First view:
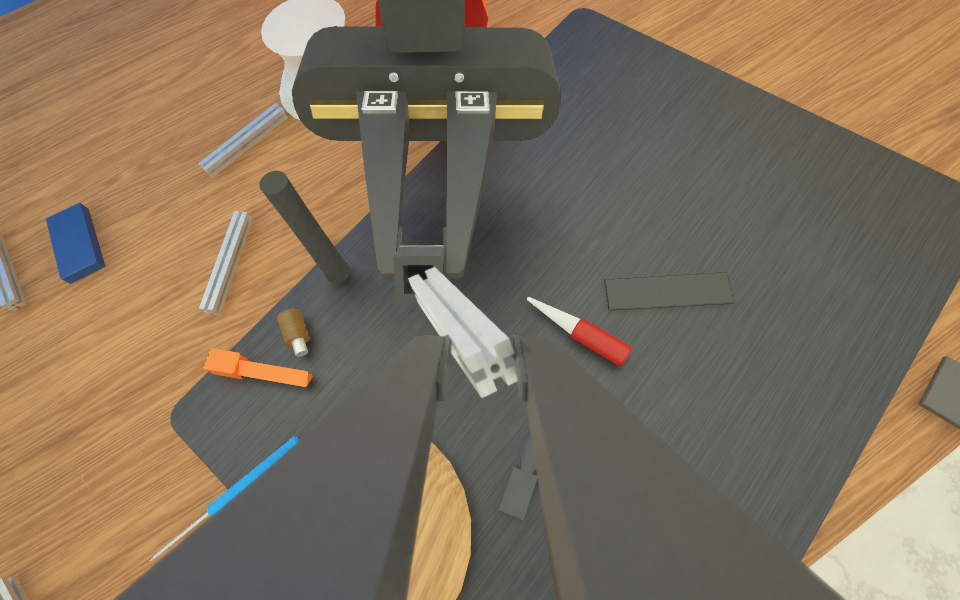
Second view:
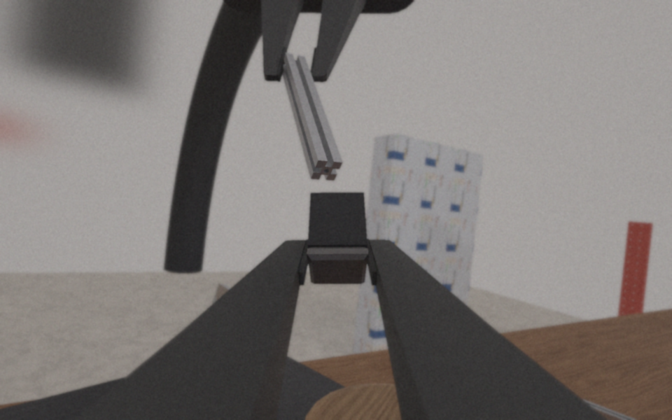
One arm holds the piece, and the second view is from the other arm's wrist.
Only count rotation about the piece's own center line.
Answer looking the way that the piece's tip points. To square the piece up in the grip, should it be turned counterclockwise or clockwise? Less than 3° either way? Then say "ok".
Clockwise
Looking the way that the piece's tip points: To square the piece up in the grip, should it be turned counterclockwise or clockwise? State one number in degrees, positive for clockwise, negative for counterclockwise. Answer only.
20
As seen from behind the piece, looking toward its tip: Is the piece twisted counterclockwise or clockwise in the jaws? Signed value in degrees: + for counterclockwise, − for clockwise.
20
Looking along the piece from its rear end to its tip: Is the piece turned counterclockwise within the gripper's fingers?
Yes
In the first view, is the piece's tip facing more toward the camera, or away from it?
Away
